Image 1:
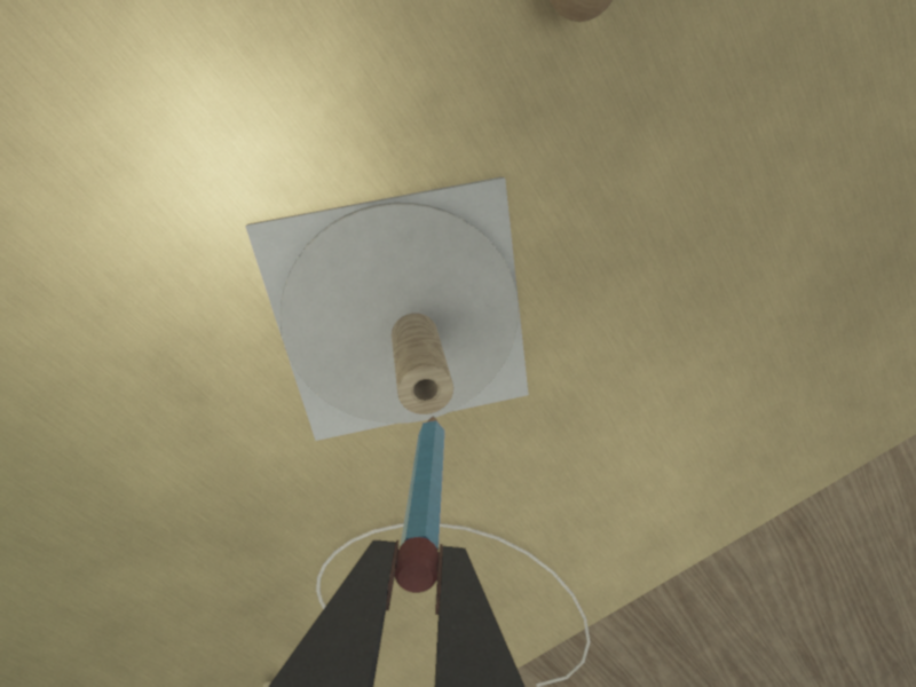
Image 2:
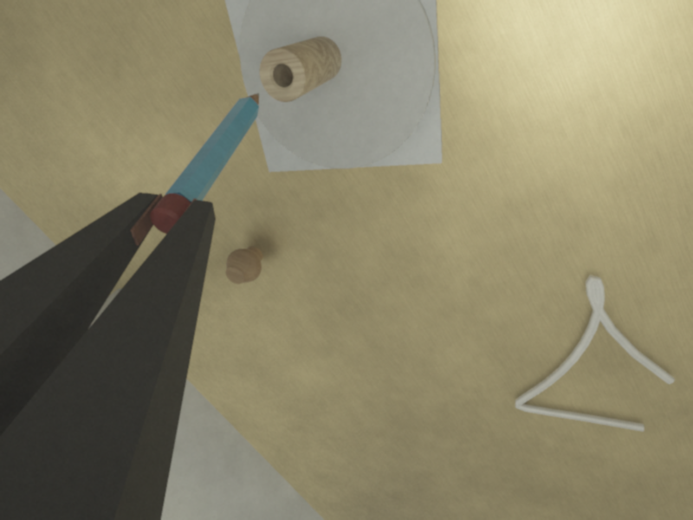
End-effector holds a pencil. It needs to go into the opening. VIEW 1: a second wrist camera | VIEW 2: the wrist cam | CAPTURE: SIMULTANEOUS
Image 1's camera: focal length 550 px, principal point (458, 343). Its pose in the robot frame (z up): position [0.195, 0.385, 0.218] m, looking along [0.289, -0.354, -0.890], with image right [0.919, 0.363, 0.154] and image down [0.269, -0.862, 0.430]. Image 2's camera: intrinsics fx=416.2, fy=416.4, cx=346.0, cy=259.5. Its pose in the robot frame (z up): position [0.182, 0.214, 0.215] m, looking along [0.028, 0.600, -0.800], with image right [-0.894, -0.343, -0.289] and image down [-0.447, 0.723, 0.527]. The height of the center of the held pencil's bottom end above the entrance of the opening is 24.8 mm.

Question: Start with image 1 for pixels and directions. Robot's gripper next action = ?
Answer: Swing the pencil's rear end 7.1° right and 11.7° away from the camera, pivoting on its leading end. Move the pencil 0.9 mm left and 3.1 mm away from the camera. Then push it straight in.
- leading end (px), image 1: (433, 416)
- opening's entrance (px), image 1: (425, 391)
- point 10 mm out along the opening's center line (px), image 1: (428, 403)
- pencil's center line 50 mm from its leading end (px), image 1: (426, 484)
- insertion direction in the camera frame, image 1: [-0.15, -0.43, 0.89]
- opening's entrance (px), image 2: (281, 76)
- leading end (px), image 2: (258, 94)
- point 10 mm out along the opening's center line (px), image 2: (272, 79)
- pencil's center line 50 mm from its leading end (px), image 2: (217, 151)
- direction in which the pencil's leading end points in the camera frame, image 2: [0.13, -0.69, 0.72]
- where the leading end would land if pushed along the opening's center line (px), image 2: (281, 83)
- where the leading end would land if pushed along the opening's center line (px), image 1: (426, 384)
